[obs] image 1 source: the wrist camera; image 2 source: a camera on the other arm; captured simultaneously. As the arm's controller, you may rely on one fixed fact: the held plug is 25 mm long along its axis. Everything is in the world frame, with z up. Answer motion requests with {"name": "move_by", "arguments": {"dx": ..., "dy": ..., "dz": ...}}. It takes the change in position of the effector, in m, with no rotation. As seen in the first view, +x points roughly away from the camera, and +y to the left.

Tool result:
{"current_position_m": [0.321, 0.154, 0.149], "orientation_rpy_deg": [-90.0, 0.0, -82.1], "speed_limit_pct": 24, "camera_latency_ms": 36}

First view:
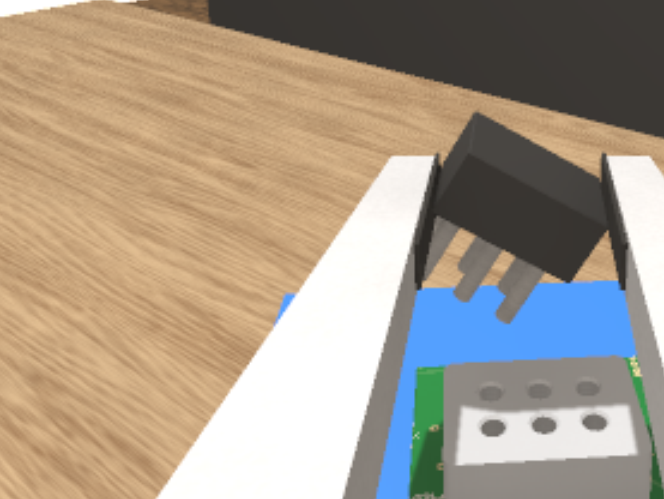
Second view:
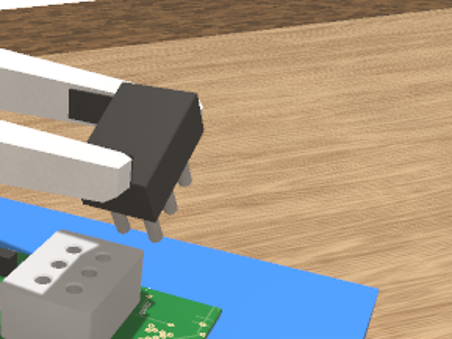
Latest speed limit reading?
24%
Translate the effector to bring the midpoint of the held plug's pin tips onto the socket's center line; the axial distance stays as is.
{"name": "move_by", "arguments": {"dx": -0.011, "dy": -0.015, "dz": 0.000}}
